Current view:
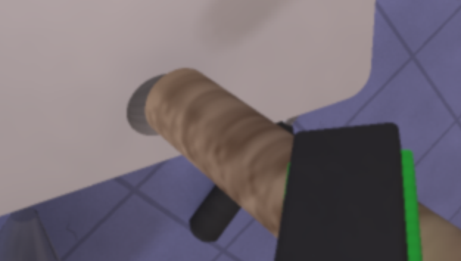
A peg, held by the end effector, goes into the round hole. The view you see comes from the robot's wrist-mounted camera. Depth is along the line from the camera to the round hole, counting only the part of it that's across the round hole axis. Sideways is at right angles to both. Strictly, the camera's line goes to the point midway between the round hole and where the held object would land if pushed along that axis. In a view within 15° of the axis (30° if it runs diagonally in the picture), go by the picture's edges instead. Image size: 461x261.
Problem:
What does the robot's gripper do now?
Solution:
Swing the peg's rear end 9° left and 2° away from the camera, pivoting on its tip. Move the peg 0.3 cm left and 0.5 cm away from the camera. Then push it straight in.
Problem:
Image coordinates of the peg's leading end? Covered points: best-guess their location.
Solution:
(175,98)
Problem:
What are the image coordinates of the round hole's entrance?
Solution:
(161,105)
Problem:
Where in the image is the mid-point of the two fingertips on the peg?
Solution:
(363,228)
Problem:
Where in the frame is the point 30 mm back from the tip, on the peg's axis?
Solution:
(256,161)
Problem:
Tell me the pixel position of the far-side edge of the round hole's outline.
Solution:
(177,126)
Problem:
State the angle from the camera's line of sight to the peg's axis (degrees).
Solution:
36°
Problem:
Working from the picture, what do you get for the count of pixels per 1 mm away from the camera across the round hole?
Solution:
3.7
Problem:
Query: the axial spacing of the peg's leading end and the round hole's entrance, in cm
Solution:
0.7 cm
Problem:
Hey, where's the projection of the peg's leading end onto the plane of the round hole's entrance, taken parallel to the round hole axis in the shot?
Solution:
(162,81)
